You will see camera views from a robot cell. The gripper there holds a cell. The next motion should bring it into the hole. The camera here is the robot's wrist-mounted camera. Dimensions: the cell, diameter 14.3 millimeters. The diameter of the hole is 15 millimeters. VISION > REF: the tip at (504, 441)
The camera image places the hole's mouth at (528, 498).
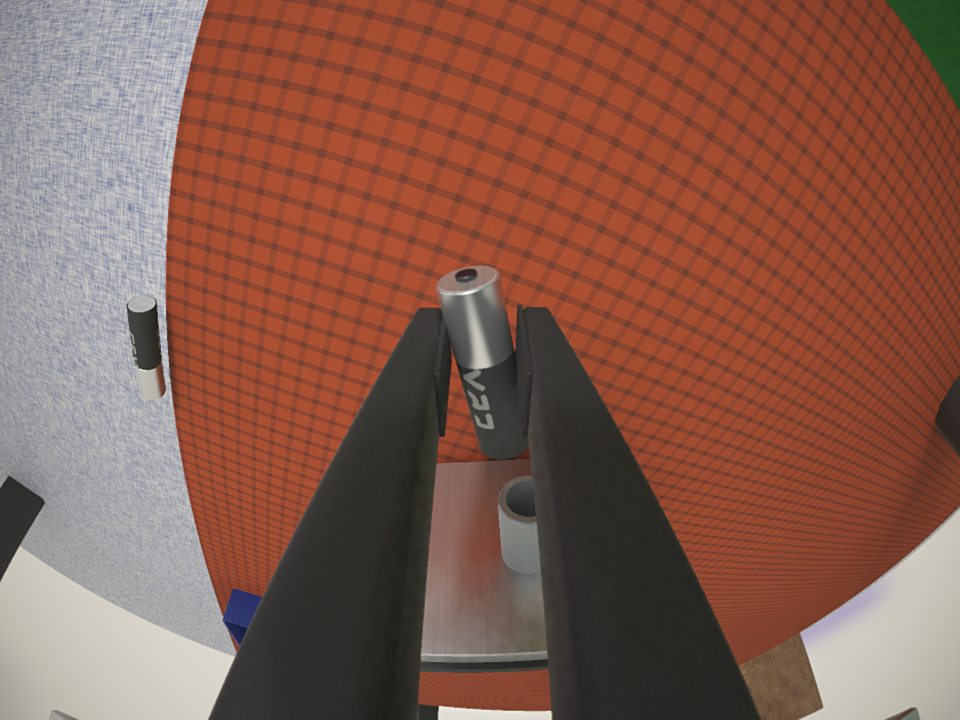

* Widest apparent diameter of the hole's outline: 46 px
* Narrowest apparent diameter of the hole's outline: 36 px
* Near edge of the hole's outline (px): (529, 516)
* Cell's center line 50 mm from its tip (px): (466, 278)
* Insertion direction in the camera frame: [0.07, 0.82, 0.57]
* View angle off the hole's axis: 37°
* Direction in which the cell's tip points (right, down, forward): [0.20, 0.81, 0.55]
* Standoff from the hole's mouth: 27.1 mm
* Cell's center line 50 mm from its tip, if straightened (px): (495, 275)
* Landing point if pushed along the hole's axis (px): (507, 498)
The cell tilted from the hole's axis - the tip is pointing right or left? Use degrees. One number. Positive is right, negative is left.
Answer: 7
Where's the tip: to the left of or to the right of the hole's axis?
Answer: Left
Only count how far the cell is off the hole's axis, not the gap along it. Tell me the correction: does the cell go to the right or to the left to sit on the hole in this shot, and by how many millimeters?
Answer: To the right, 6.8 millimeters
